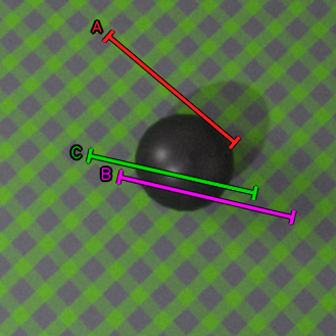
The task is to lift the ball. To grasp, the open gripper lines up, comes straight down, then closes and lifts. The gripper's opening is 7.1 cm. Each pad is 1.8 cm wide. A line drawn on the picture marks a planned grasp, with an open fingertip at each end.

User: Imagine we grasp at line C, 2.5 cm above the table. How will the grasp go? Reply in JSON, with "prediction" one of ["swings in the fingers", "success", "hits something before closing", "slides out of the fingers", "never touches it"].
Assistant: {"prediction": "success"}
